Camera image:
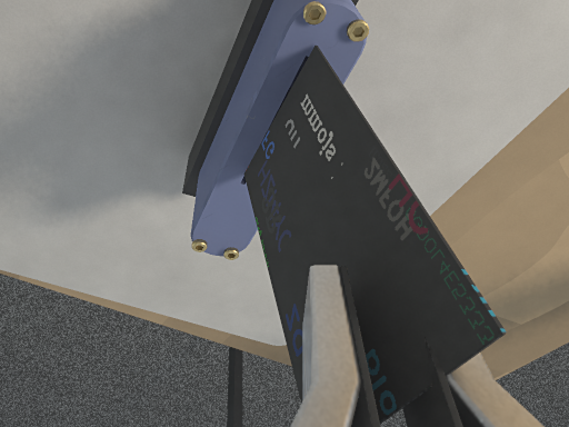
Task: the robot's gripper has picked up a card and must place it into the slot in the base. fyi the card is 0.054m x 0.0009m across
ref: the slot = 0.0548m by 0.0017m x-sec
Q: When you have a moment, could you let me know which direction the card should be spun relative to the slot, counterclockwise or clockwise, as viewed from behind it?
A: Counterclockwise
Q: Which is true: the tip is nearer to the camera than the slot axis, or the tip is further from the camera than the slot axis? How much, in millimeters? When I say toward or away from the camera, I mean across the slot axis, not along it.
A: 4 mm nearer
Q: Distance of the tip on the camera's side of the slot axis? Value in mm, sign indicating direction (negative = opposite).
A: +4
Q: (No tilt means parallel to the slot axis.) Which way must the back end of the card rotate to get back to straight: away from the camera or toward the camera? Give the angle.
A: Toward the camera, 6°
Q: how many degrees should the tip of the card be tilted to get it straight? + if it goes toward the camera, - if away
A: -6°
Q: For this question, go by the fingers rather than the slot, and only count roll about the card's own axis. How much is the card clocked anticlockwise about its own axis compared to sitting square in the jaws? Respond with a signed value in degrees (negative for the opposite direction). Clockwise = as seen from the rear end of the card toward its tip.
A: -24
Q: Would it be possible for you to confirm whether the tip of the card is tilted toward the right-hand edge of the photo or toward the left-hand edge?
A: It is tilted toward the left-hand edge.
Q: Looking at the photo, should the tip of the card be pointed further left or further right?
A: It should be pointed further right.
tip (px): (277, 115)
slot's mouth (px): (272, 126)
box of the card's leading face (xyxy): [245, 48, 315, 171]
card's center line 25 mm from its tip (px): (297, 168)
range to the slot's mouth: 14.1 cm
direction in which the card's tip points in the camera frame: [-0.19, -0.62, 0.77]
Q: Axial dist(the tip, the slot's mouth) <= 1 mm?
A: yes
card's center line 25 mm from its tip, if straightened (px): (282, 164)
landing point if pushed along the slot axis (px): (277, 115)
